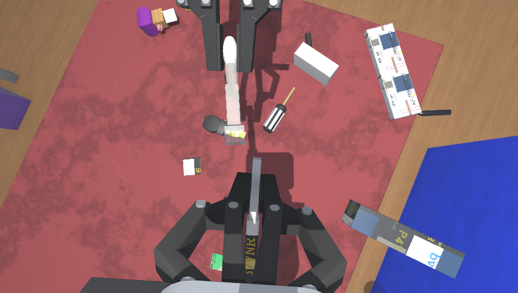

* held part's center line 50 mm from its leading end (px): (231, 69)
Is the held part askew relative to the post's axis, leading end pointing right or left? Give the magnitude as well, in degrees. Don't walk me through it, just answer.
right, 7°
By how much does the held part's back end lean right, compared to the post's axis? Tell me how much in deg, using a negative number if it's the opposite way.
-7
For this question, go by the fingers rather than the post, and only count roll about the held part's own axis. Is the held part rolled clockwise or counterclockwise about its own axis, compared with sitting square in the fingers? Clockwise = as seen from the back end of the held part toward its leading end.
counterclockwise
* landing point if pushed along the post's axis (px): (235, 154)
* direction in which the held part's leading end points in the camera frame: [0.07, 0.99, -0.10]
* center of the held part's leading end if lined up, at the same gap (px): (258, 146)
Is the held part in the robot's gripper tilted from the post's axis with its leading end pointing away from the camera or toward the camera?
toward
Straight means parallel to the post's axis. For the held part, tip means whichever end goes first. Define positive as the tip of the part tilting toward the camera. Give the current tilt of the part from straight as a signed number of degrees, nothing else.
14
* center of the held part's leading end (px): (235, 143)
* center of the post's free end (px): (257, 158)
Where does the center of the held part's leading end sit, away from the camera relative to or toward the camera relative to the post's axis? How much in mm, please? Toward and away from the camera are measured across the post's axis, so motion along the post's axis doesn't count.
Can't tell exactly from this view: probably between 4 mm away and 18 mm away. I'd look again from closer, or from another side.
